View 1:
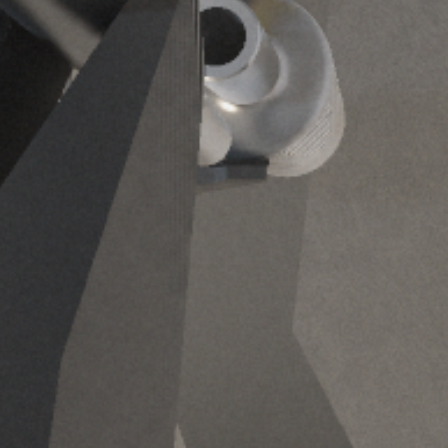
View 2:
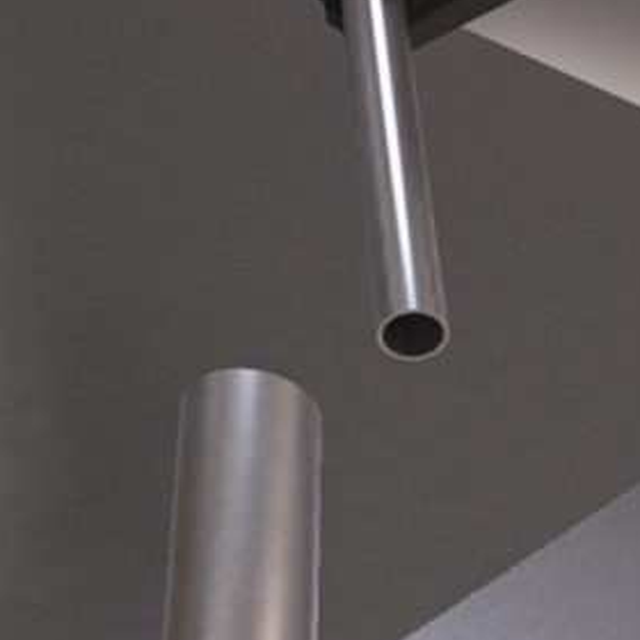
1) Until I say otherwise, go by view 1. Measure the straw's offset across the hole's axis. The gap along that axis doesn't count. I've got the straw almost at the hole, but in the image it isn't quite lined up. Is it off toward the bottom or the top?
bottom
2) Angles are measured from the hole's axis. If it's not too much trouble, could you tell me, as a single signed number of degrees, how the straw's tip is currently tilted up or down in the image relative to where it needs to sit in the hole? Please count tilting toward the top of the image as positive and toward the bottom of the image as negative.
-5°
